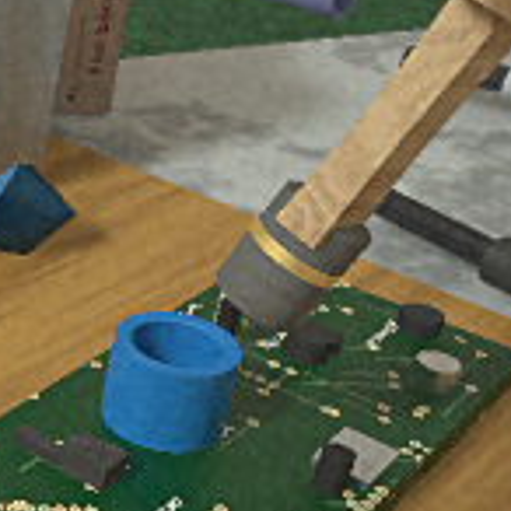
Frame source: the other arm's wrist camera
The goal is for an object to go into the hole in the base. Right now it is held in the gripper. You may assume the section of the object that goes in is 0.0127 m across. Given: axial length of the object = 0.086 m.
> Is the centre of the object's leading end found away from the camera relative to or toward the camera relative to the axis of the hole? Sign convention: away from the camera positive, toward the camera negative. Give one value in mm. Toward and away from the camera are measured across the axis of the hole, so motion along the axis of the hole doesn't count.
-8
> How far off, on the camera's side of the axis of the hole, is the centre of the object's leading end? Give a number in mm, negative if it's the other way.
8
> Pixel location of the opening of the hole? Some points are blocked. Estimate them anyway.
(177, 342)
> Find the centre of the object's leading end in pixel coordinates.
(254, 301)
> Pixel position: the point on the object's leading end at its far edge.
(255, 285)
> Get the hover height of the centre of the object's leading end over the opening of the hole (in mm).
13 mm
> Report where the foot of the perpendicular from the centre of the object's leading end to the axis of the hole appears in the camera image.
(196, 262)
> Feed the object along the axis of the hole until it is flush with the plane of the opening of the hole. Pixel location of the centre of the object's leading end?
(232, 384)
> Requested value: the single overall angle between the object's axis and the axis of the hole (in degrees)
24.1°
